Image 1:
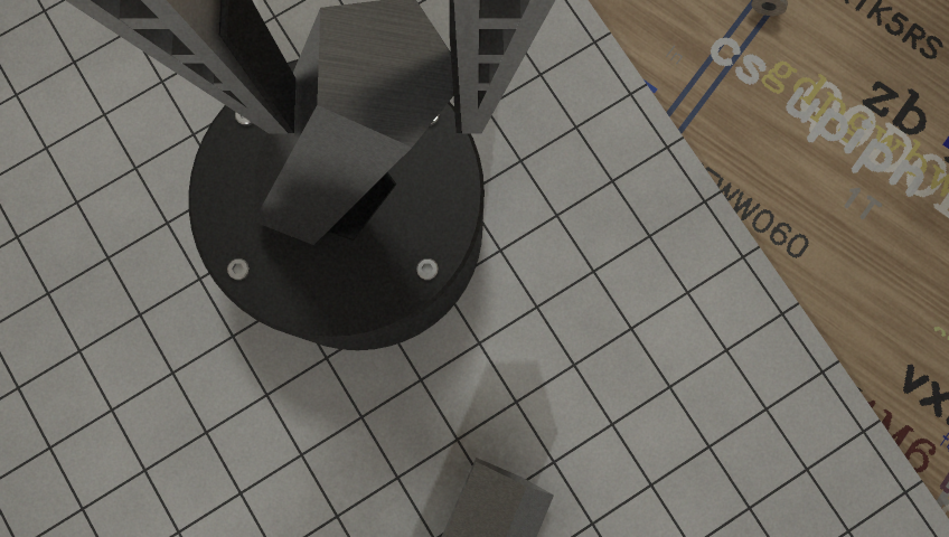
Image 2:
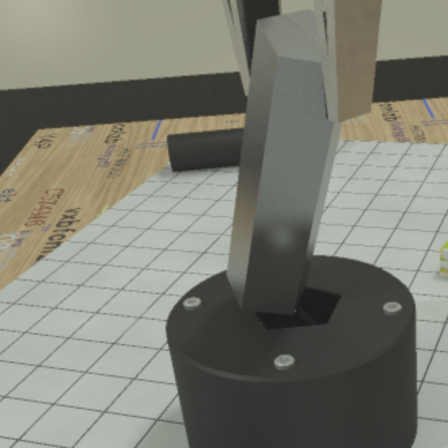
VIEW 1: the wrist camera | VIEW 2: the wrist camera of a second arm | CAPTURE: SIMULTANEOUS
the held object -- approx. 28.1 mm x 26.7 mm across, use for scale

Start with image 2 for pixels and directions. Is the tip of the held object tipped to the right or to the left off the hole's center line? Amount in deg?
left, 12°

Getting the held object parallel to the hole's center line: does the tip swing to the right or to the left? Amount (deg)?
right, 12°
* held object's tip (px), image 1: (298, 194)

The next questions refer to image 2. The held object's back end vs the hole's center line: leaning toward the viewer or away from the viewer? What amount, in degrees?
toward, 18°

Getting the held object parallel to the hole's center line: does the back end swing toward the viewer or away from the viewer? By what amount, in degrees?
away, 18°
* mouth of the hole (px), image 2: (295, 306)
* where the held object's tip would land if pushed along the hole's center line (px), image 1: (303, 199)
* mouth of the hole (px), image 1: (336, 184)
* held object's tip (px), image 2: (267, 287)
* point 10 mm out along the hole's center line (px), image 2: (293, 280)
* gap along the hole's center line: 5.6 mm
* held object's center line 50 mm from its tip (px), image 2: (287, 168)
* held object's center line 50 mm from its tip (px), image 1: (336, 140)
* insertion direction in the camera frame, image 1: [0.00, 0.16, 0.99]

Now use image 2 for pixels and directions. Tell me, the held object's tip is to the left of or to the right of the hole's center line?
left

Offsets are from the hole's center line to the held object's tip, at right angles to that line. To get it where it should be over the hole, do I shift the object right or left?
right
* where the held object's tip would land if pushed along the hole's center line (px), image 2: (269, 301)

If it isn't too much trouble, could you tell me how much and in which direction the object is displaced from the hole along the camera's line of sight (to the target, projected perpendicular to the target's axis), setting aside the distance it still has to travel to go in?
5.3 mm away from the camera
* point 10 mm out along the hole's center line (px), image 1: (330, 174)
